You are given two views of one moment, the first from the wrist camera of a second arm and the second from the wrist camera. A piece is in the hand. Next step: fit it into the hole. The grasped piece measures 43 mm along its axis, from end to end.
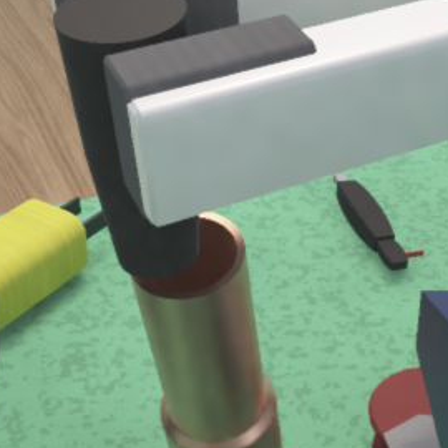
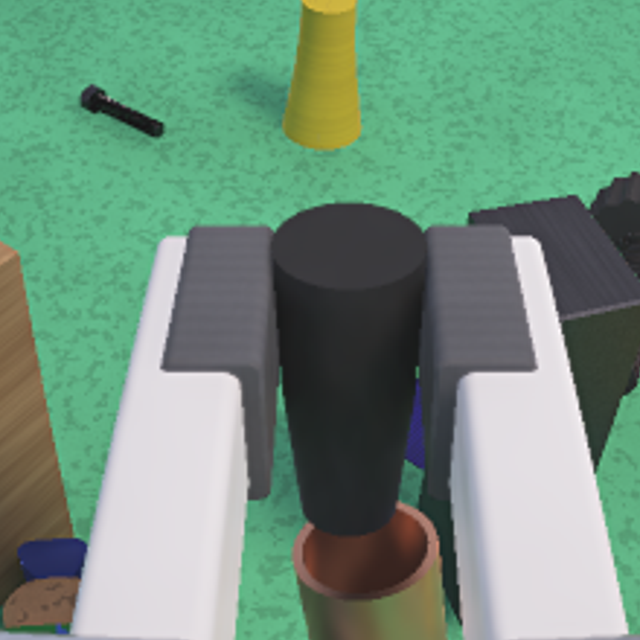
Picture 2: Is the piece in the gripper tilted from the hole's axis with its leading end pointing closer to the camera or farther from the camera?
Farther
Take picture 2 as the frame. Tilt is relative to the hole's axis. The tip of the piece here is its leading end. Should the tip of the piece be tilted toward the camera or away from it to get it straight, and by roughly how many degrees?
Toward the camera, 5°
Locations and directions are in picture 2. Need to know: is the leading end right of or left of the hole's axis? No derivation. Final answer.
Left
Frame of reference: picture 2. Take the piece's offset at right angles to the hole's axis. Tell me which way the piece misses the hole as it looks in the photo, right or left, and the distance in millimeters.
Left, 1 millimeter
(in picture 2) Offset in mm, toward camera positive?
-5 mm
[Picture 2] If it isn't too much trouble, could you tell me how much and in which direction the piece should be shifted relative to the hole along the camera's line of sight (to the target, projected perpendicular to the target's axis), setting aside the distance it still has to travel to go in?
5 mm toward the camera
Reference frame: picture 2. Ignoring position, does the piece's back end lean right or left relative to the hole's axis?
Right
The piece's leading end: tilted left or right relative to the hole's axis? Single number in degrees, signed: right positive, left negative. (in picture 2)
-6
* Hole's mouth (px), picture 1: (186, 253)
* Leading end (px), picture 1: (158, 252)
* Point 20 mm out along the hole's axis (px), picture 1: (168, 168)
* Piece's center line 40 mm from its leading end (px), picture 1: (123, 33)
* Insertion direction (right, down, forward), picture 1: [0.05, 0.67, 0.74]
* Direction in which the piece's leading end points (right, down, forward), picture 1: [0.03, 0.77, 0.64]
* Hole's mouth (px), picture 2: (364, 547)
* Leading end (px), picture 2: (349, 501)
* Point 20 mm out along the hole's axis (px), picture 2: (348, 437)
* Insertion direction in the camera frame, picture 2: [0.11, 0.86, 0.50]
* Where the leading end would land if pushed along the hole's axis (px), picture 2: (352, 524)
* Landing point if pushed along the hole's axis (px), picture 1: (162, 270)
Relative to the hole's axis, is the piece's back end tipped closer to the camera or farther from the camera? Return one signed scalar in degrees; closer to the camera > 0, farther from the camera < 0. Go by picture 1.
-7
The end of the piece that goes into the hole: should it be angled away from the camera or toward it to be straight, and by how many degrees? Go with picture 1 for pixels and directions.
Away from the camera, 7°
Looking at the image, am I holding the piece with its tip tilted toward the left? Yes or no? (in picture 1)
Yes
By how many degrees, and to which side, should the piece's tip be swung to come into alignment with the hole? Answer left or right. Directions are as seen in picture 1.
3 degrees, right
